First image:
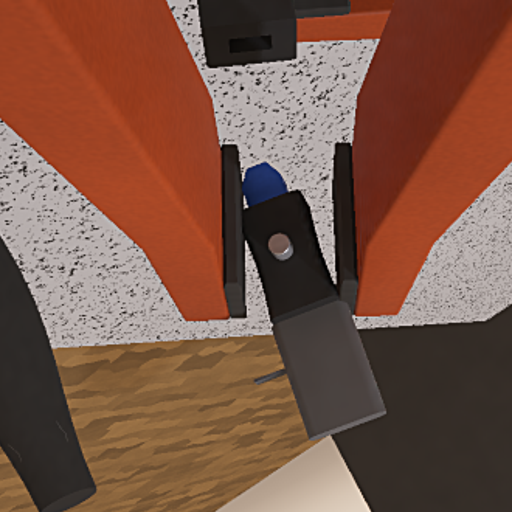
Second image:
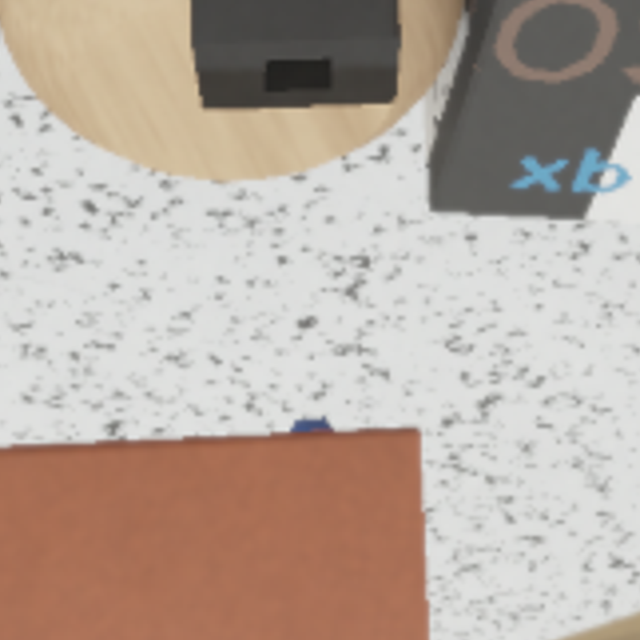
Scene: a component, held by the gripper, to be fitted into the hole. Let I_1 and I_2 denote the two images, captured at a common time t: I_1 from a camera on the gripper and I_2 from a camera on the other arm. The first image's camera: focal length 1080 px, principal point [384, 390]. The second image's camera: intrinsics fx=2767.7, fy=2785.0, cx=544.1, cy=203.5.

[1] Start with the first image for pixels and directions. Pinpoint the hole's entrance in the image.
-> [250, 44]
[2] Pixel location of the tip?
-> [257, 167]
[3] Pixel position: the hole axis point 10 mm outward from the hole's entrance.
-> [259, 105]
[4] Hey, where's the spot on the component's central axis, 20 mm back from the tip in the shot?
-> [301, 292]
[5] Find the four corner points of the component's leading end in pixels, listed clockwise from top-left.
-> [246, 168], [265, 161], [268, 165], [249, 172]
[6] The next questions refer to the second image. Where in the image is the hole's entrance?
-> [298, 75]
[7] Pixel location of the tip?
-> [316, 426]
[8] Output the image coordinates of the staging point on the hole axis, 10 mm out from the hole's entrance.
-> [305, 250]
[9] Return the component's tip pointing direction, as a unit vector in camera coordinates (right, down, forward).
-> [-0.07, -0.92, 0.39]
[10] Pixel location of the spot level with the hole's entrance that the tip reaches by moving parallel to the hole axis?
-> [301, 83]
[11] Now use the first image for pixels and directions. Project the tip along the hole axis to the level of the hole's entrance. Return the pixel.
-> [240, 45]
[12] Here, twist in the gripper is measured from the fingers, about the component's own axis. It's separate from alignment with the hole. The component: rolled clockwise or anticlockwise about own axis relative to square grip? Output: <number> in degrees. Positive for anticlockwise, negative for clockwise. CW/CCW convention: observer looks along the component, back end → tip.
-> 12
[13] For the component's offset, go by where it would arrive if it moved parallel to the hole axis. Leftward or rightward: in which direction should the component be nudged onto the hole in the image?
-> Rightward
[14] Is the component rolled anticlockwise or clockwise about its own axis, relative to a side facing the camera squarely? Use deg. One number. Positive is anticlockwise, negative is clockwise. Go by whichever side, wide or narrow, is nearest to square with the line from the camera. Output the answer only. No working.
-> 6
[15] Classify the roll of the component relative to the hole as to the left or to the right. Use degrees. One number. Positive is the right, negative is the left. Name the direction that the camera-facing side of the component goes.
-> -12
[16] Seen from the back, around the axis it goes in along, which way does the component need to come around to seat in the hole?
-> Clockwise
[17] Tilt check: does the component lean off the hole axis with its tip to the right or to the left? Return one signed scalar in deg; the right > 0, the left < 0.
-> -10
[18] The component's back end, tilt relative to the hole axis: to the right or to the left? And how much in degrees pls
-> right, 10°
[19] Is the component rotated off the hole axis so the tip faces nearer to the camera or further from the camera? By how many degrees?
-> 0°
